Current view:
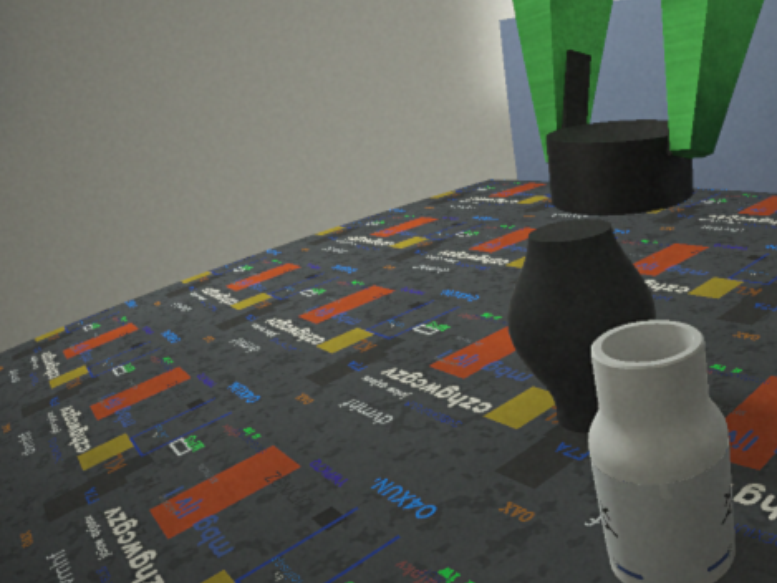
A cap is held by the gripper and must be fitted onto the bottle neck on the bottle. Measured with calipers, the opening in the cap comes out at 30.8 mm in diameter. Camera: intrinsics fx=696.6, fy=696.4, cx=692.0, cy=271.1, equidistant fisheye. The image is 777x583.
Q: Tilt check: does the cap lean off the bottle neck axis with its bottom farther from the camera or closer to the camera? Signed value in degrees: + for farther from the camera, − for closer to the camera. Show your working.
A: If it were straight, the cap would be seen about 78° from end-on
It's seen about 76° from end-on
Its tail end leans 78 - 76 = 2° closer to the camera, so its bottom points farther from the camera
=> +2
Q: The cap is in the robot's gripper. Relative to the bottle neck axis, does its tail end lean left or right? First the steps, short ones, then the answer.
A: Bottom at [622, 196]
10 mm back along its center line: [619, 155]
If it were straight, that would be at [618, 155]
The difference has a component of 1.5 px right
At about 4.26 px/mm, that's 1.5 / 4.26 = 0.4 mm
Its tail end leans asin(0.4 / 10) = 2° that way, so its bottom points left
=> Right
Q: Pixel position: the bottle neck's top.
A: [647, 341]
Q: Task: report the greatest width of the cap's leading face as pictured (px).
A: 142 px
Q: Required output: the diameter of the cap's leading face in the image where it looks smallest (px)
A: 34 px
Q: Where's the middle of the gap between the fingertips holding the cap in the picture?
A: [622, 161]
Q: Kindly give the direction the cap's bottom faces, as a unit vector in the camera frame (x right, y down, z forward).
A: [0.04, 0.94, 0.35]
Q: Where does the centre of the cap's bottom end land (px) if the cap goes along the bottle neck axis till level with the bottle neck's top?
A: [638, 342]
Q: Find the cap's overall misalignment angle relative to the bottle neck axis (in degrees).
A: 3°
